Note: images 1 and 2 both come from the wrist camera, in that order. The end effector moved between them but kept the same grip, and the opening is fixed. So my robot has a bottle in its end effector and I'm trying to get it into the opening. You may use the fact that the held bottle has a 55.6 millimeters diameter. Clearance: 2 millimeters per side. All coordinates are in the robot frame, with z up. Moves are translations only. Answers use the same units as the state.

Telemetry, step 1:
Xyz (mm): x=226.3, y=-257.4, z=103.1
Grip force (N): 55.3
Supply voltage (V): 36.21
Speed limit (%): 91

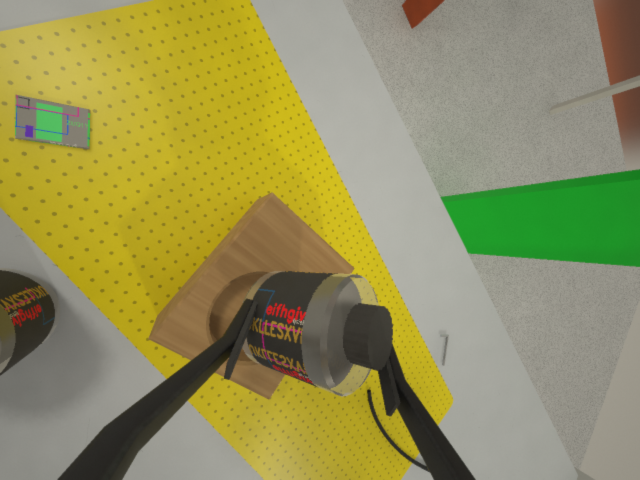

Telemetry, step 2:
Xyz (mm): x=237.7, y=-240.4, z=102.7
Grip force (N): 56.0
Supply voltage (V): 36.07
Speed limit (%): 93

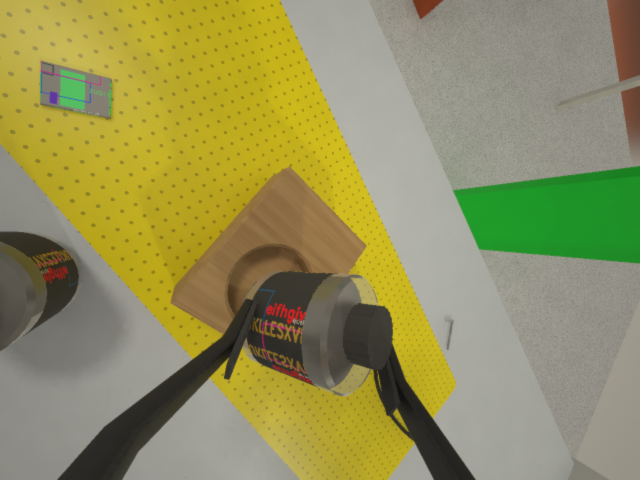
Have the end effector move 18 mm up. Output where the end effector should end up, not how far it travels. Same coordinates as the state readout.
x=237.7, y=-240.4, z=120.7
